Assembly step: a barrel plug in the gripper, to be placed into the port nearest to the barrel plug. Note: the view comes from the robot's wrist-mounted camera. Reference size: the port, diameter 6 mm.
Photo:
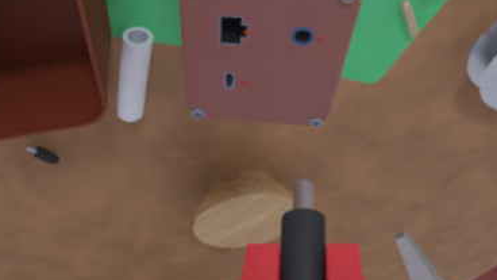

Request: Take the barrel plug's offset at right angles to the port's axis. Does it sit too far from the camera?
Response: No.
